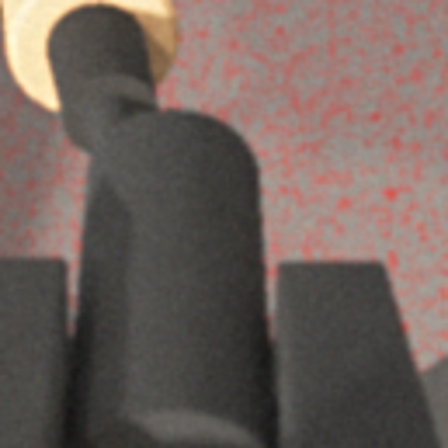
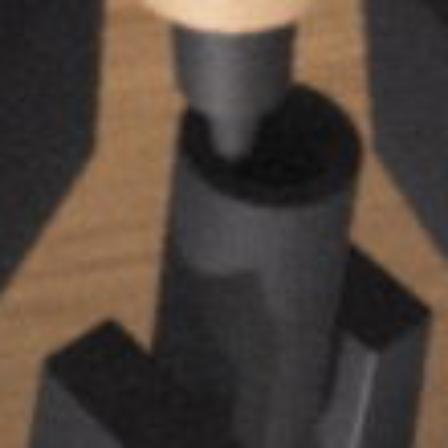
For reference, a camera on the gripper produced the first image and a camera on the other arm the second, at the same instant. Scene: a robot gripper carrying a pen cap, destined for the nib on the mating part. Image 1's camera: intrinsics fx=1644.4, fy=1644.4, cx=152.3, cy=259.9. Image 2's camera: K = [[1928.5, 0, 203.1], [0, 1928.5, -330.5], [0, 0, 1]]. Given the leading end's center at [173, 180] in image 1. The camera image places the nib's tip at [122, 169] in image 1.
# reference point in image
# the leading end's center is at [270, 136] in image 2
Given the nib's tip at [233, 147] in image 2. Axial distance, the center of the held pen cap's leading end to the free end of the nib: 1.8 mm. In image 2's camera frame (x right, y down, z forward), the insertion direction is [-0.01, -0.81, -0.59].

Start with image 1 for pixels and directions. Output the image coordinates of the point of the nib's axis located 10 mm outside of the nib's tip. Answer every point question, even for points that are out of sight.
[140, 248]
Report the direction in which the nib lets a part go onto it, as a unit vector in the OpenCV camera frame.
[-0.14, -0.61, 0.78]
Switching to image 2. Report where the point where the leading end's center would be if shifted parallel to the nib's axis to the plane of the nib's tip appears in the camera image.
[271, 118]
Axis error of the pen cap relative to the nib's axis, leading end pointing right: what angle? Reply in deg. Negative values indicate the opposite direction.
6
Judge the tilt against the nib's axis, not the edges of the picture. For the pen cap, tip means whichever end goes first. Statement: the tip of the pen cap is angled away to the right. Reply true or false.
true
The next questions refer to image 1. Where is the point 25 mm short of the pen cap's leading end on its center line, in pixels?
[170, 404]
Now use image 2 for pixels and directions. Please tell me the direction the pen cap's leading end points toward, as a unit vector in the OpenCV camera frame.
[0.10, -0.87, -0.49]
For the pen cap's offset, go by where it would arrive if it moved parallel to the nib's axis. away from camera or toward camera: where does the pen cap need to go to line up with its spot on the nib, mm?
toward camera, 2.5 mm
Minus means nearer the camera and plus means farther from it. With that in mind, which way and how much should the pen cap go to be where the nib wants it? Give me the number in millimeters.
-2.5 mm
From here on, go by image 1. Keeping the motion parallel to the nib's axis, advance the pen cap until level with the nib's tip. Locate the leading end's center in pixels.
[169, 166]
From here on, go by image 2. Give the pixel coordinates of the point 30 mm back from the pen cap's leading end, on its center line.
[227, 426]
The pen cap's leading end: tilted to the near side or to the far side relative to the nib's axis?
Far side
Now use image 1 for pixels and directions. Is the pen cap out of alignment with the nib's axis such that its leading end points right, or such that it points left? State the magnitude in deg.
Right, 9°
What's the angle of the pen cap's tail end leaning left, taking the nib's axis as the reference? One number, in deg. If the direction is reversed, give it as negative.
9
